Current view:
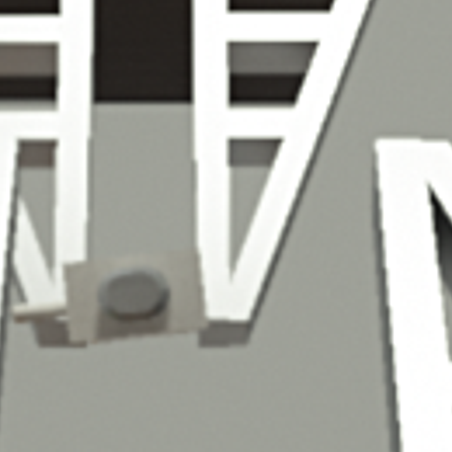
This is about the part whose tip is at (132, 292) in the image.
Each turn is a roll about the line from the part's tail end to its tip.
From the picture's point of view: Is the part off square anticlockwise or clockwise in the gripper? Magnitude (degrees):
Anticlockwise, 6 degrees
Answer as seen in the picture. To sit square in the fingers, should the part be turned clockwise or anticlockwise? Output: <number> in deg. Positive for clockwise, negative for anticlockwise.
6
